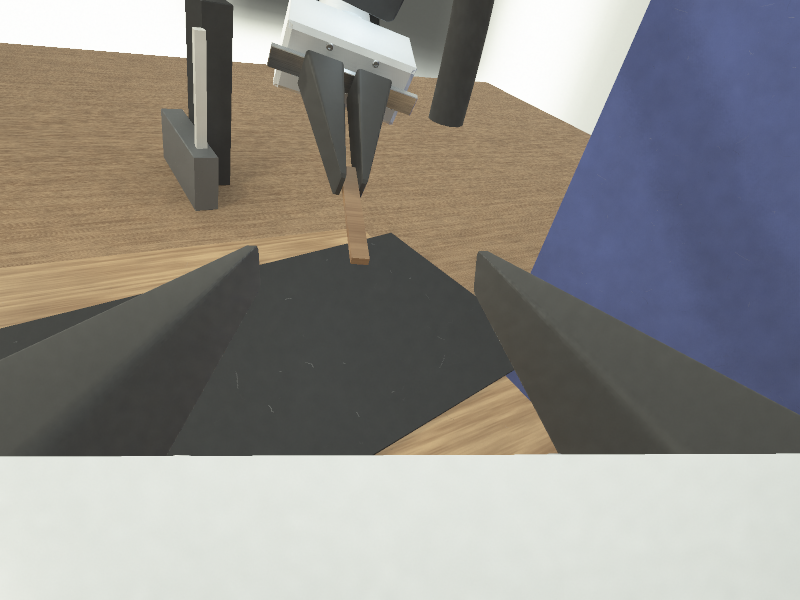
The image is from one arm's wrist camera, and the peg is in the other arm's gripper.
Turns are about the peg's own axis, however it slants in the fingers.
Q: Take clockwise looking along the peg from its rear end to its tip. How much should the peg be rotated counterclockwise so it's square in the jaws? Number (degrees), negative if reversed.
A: 8.7
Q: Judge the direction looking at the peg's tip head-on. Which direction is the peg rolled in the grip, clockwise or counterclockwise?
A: Counterclockwise
